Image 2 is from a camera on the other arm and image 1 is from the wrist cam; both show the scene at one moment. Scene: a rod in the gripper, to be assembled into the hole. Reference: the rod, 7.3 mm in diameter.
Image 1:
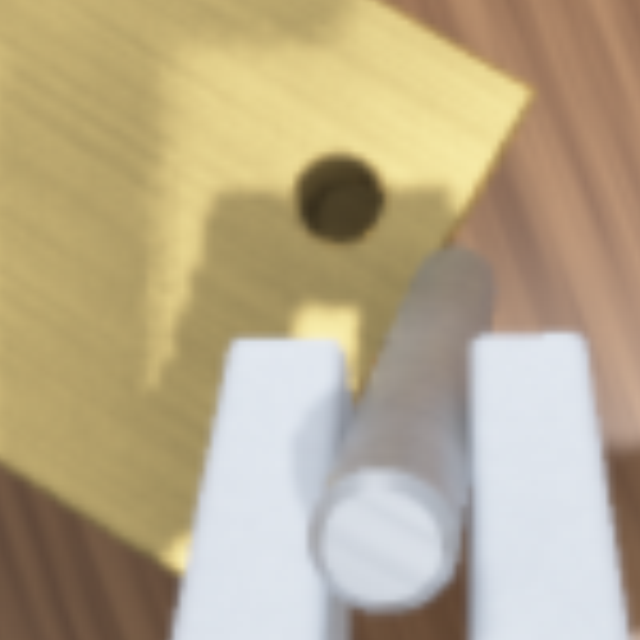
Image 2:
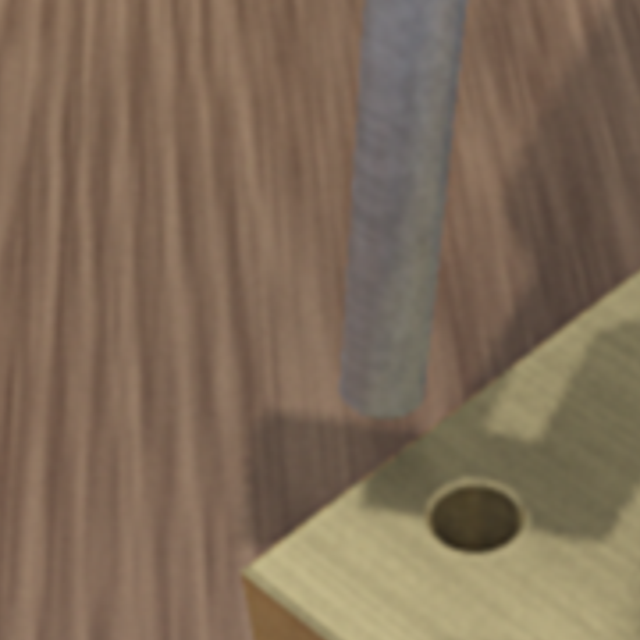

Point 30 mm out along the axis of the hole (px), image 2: [475, 224]
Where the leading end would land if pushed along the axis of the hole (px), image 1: [454, 287]
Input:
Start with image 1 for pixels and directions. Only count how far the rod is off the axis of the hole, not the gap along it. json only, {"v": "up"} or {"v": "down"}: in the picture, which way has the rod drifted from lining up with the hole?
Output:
{"v": "down"}
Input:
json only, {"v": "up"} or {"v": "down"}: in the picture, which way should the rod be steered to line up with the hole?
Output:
{"v": "up"}
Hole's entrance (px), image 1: [339, 199]
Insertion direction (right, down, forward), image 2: [0.02, 0.56, 0.83]
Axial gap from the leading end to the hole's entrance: 3.7 mm
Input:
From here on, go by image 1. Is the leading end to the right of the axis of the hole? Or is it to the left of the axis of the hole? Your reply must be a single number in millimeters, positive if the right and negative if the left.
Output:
+10.2
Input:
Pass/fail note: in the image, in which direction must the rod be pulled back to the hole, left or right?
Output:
Left
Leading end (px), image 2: [381, 400]
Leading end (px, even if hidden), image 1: [455, 286]
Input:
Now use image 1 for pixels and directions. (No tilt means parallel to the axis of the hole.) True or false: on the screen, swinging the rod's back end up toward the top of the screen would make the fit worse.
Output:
False
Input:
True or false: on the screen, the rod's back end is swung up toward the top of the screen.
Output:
False
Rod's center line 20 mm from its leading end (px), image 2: [399, 183]
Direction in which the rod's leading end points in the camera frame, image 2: [-0.09, 0.69, 0.71]
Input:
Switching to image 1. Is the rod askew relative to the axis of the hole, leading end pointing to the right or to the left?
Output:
Right
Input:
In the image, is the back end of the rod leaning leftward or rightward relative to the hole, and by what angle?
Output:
Leftward, 4°
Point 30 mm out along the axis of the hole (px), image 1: [321, 170]
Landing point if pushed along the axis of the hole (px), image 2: [383, 431]
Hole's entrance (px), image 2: [475, 515]
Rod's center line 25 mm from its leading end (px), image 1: [438, 346]
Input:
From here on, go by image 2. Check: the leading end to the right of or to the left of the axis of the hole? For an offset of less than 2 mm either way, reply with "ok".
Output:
Left
